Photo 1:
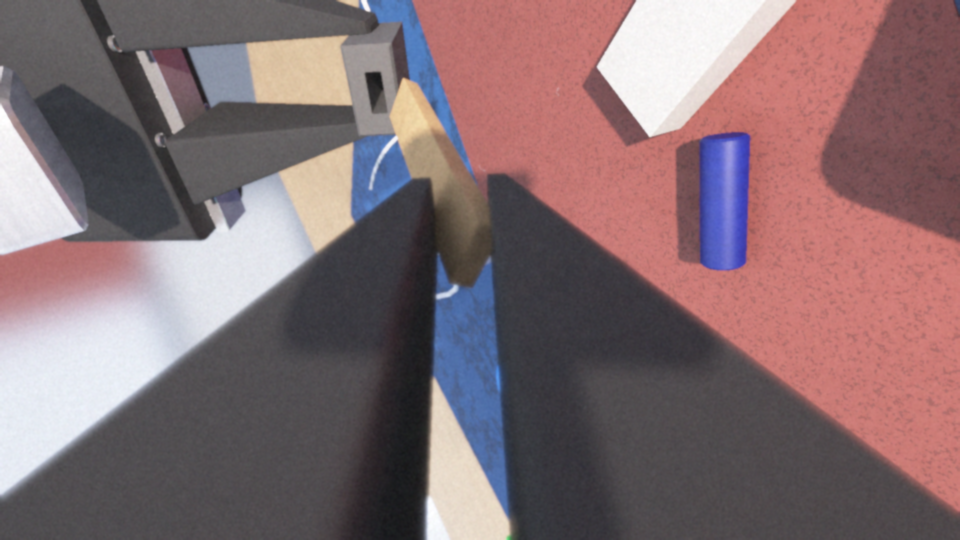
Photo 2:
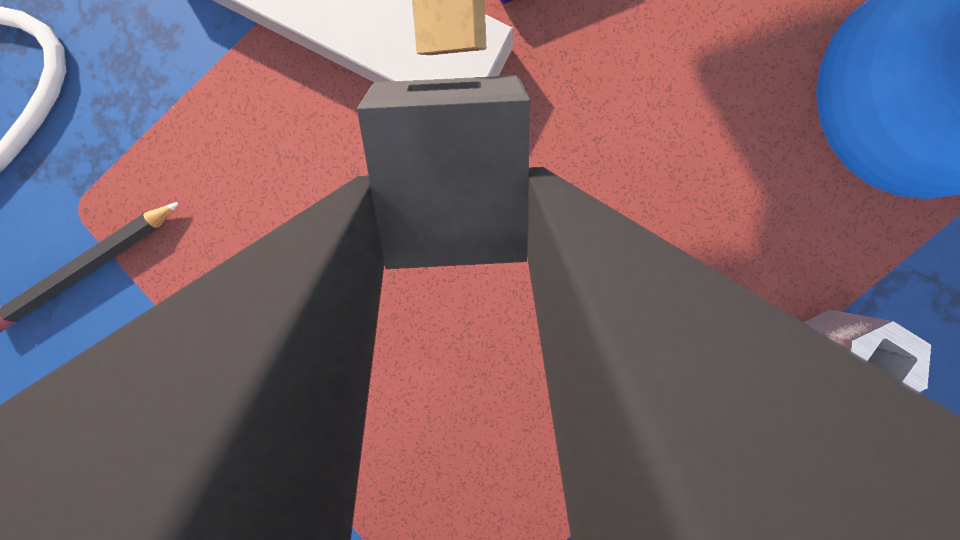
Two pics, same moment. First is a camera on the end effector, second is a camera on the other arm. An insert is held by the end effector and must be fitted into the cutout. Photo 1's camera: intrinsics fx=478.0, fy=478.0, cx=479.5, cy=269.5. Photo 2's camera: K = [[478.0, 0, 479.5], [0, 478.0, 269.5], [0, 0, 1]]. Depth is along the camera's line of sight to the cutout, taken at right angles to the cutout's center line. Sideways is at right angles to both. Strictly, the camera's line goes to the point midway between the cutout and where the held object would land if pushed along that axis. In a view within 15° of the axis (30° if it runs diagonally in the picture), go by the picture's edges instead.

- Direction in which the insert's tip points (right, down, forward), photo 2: [0.05, 0.94, 0.34]
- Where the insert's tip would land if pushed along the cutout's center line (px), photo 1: (404, 96)

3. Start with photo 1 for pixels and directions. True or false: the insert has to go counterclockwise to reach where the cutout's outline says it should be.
True.

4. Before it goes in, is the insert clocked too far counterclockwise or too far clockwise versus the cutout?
clockwise
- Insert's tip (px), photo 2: (451, 52)

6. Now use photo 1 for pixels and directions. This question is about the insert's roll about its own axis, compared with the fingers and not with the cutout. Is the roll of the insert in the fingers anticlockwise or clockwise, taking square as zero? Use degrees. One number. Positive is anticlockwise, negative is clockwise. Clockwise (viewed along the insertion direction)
-28
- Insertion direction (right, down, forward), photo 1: [-0.03, -0.61, 0.79]
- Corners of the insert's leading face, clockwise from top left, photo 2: (415, 54), (475, 48), (487, 50), (429, 55)

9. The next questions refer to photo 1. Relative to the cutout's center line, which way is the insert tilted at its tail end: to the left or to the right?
Right

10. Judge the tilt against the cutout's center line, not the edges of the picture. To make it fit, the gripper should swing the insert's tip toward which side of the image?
Right
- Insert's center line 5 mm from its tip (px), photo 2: (449, 24)
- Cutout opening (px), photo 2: (444, 86)
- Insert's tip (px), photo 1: (403, 100)
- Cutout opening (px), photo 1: (376, 93)
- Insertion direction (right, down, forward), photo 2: [0.04, 0.83, 0.56]
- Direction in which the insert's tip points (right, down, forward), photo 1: [-0.26, -0.58, 0.77]
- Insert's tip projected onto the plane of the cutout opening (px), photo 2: (452, 75)

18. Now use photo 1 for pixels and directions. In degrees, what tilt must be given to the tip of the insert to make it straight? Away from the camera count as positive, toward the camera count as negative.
-7°

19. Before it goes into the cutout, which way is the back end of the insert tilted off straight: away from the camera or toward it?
The back end is tilted 7° toward the camera.
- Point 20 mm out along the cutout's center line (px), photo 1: (366, 114)
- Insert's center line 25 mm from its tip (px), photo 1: (415, 126)

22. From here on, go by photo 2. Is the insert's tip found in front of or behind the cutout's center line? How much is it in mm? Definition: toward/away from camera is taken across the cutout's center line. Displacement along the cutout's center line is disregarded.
9.2 mm behind

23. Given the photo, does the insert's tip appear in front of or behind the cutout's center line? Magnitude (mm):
9.2 mm behind
